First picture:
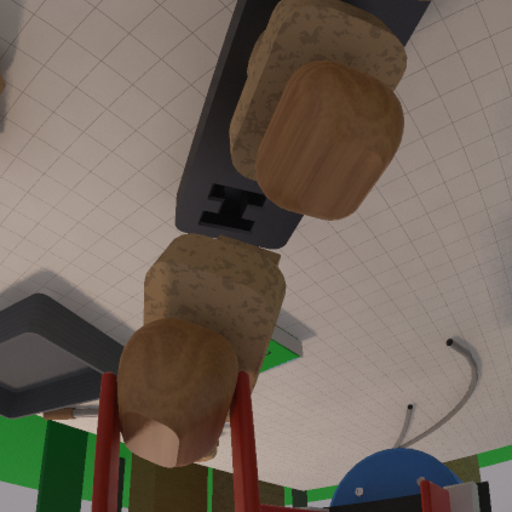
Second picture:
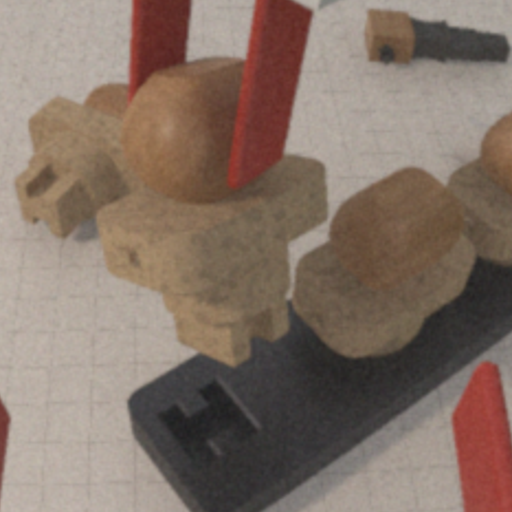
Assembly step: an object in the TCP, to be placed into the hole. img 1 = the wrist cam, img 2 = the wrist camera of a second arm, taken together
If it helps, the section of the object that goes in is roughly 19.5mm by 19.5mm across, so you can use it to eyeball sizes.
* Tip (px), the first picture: (245, 268)
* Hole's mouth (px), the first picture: (233, 210)
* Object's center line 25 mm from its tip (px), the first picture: (218, 318)
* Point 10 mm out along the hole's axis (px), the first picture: (234, 229)
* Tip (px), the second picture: (233, 338)
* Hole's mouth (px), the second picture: (208, 420)
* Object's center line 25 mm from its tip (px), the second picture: (221, 245)
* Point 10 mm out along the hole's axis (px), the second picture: (207, 402)
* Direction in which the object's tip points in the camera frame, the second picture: [0.10, 0.85, 0.52]
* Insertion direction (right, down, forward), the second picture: [-0.04, 0.56, 0.83]
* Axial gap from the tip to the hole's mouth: 33.8 mm
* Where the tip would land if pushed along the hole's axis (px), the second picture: (230, 406)
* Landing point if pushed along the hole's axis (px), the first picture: (240, 196)

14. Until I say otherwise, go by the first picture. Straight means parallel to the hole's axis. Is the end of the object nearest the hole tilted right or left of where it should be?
right

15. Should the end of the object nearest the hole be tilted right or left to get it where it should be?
left

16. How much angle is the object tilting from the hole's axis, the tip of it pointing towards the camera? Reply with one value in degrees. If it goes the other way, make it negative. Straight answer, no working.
-17

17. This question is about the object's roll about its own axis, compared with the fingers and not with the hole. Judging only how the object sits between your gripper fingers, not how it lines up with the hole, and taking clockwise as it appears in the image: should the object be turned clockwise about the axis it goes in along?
No

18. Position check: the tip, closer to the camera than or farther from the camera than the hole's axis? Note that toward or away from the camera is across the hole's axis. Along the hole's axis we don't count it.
Closer

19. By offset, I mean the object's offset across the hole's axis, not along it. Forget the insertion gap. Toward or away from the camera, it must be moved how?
Away from the camera

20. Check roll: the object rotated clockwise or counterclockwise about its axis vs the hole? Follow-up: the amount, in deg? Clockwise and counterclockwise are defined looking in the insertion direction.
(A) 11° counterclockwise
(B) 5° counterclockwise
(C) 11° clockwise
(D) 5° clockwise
A

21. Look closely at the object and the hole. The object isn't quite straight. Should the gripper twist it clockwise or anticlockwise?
clockwise

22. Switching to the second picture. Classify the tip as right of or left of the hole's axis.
Right

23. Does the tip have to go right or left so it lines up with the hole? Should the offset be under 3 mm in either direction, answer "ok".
Left
